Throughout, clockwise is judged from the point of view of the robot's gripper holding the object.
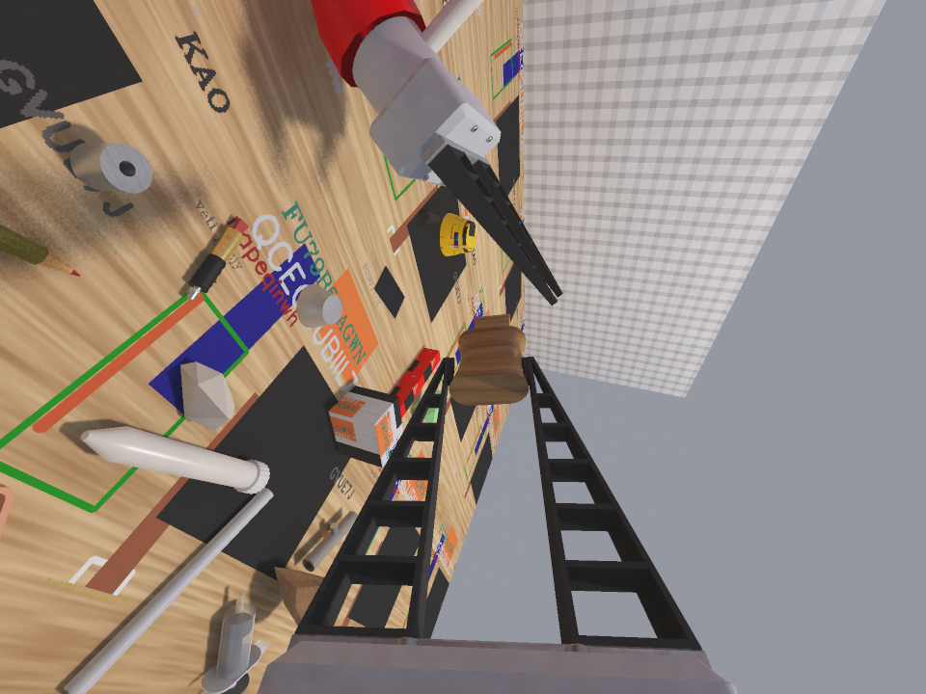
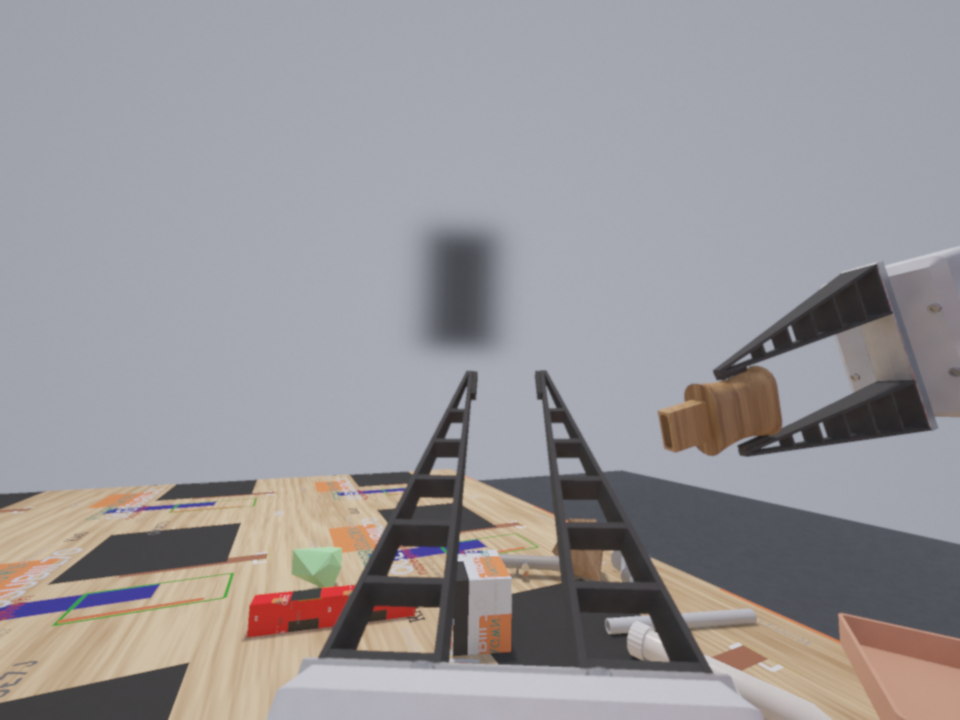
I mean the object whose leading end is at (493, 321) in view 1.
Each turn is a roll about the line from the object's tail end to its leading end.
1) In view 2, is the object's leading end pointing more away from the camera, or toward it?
Toward

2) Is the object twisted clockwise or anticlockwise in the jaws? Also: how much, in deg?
8 degrees anticlockwise

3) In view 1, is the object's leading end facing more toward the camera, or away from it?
Away
